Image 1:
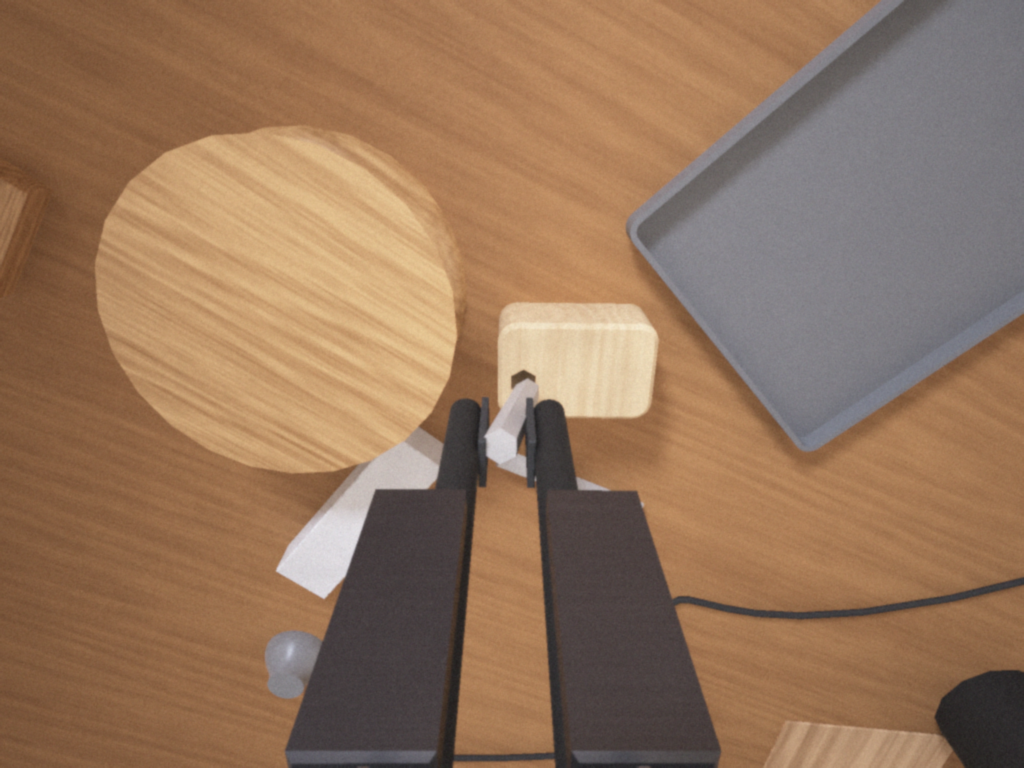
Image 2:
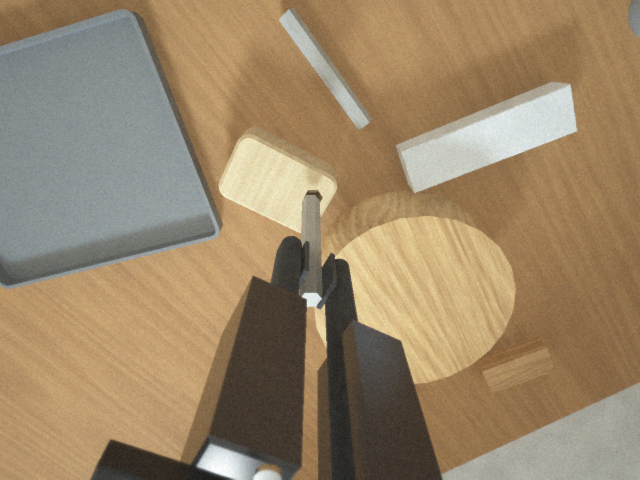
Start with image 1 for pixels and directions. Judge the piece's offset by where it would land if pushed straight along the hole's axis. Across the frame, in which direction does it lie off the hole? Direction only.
right
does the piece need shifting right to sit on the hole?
no
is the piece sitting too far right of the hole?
yes
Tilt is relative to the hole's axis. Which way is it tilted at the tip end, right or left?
right
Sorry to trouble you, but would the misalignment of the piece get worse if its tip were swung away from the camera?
Yes
